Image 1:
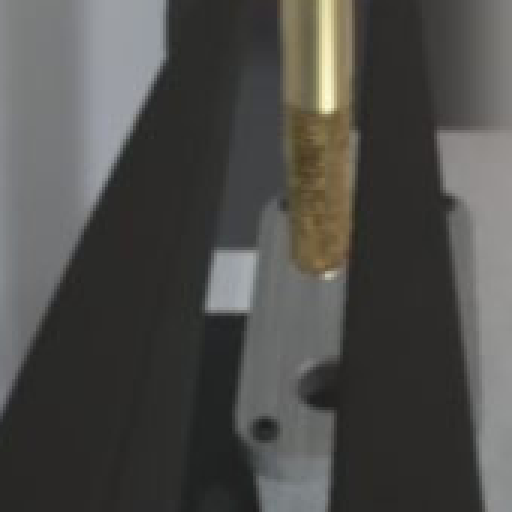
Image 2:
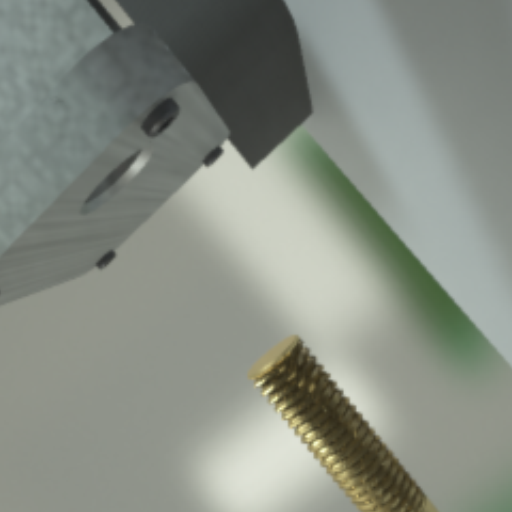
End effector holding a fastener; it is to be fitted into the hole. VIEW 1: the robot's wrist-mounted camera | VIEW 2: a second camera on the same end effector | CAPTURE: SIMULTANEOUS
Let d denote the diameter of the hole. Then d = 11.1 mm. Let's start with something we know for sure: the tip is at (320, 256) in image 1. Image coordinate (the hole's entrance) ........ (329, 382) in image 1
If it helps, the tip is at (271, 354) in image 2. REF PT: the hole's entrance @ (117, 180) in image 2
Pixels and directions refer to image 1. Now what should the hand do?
It's lined up and straight, so push it straight in.
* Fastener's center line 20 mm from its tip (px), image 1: (318, 159)
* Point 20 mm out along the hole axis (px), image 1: (324, 304)
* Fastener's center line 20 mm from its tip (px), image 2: (353, 454)
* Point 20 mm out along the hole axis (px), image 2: (219, 296)
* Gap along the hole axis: 31.1 mm
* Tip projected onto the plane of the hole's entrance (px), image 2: (117, 180)
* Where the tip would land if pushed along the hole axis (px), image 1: (328, 383)
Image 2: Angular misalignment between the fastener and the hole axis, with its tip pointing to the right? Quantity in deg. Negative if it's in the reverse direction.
2
